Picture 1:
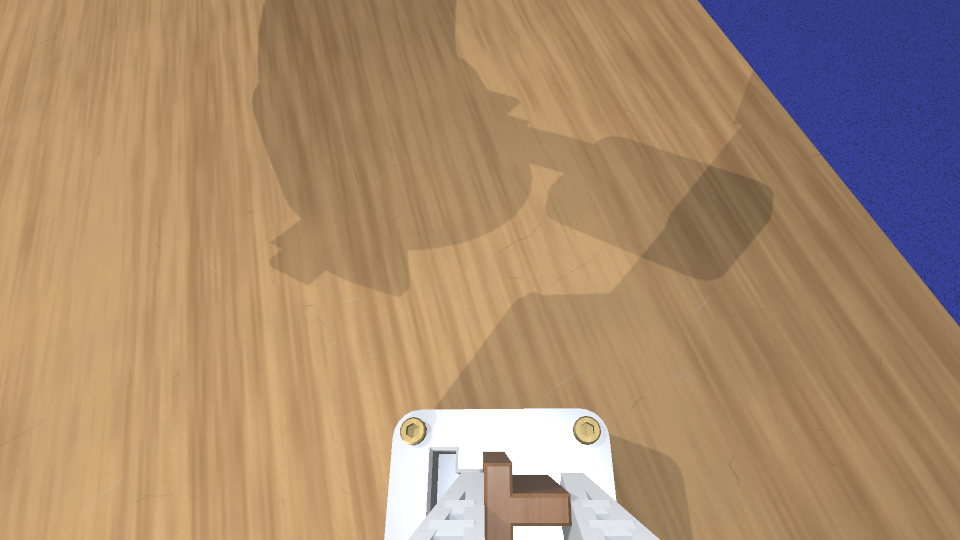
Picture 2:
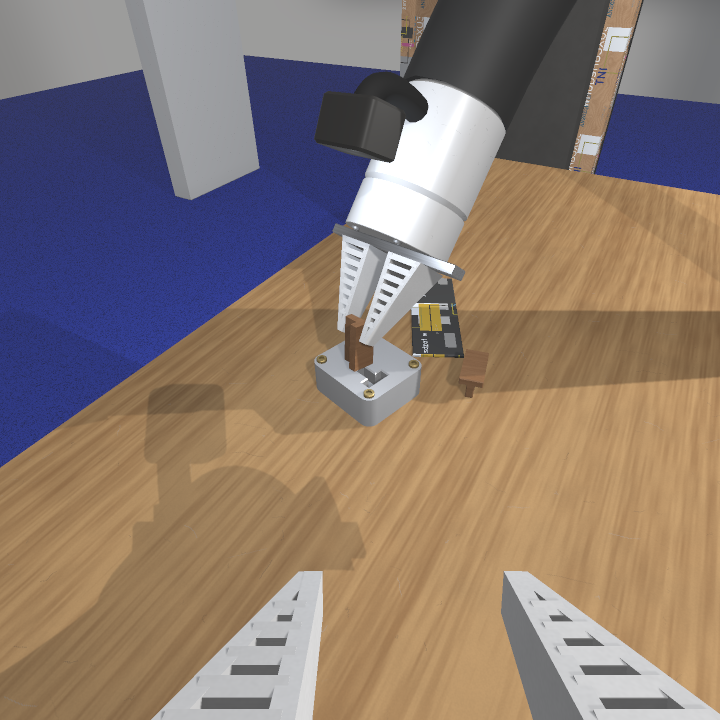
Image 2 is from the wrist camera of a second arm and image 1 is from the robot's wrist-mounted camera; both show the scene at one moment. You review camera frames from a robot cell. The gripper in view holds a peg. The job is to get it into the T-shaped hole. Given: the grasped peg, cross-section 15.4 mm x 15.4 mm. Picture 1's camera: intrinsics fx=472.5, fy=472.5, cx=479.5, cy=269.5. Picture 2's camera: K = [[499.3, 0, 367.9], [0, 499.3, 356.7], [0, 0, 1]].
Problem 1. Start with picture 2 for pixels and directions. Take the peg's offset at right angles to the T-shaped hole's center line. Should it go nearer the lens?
Yes
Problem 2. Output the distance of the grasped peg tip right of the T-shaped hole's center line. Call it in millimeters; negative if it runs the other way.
-8
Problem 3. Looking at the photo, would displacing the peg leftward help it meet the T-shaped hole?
No
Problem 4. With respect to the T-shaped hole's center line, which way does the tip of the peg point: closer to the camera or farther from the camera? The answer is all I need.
Closer
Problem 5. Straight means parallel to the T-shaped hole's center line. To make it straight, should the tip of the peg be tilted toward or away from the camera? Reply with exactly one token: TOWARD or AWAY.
AWAY
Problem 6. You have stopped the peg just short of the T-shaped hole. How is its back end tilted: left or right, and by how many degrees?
Right, 3°
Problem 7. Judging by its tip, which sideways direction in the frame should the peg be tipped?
Right
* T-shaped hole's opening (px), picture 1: [463, 485]
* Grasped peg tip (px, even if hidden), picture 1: [515, 485]
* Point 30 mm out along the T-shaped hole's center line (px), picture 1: [444, 480]
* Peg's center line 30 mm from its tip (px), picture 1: [527, 508]
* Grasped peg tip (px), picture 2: [355, 363]
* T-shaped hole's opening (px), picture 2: [369, 374]
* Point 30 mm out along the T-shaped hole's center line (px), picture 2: [368, 335]
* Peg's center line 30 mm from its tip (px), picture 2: [357, 320]
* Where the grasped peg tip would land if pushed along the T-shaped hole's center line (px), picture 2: [355, 364]
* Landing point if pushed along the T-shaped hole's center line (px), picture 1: [515, 485]
